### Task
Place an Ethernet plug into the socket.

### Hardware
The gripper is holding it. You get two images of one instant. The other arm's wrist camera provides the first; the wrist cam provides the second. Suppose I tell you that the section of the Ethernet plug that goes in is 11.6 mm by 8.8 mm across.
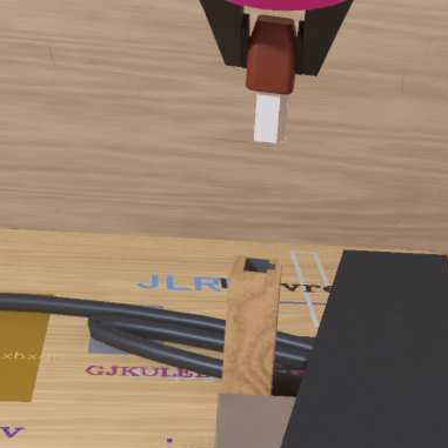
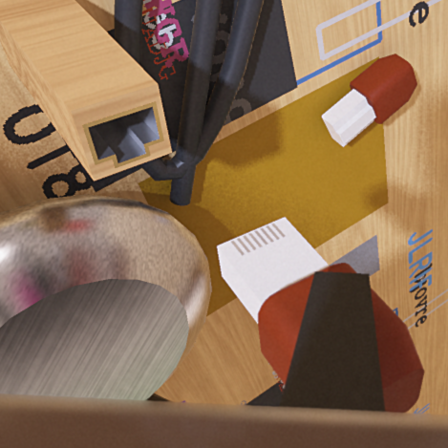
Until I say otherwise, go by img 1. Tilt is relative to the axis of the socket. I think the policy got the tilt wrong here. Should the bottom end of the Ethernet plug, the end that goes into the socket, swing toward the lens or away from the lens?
toward
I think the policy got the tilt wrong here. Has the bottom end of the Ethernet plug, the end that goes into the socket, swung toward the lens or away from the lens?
away
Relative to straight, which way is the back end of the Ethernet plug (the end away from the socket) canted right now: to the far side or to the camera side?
Camera side
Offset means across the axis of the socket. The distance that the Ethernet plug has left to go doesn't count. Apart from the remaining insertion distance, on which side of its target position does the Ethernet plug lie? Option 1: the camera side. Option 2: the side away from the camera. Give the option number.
2
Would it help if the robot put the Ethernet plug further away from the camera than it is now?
No
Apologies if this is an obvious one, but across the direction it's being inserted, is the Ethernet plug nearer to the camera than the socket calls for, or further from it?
further
